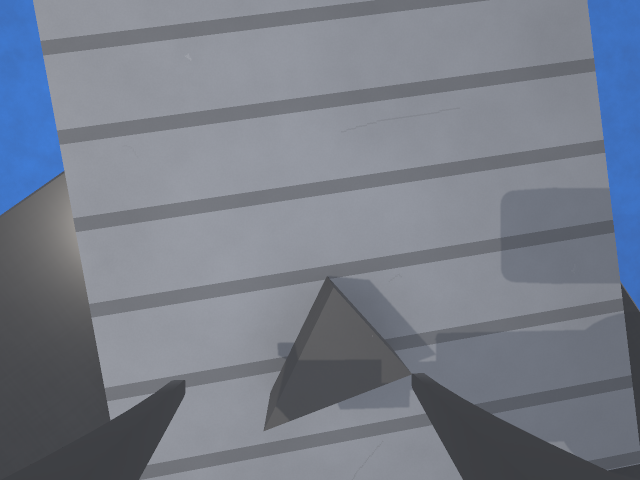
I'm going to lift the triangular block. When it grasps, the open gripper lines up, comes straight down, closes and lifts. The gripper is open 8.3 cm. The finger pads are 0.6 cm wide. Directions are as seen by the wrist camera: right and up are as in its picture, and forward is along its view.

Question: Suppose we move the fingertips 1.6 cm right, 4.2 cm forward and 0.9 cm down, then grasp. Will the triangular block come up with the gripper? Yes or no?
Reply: Yes

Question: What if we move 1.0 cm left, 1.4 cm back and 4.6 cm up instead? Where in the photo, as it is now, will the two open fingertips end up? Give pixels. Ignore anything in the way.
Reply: (137, 262) and (392, 260)
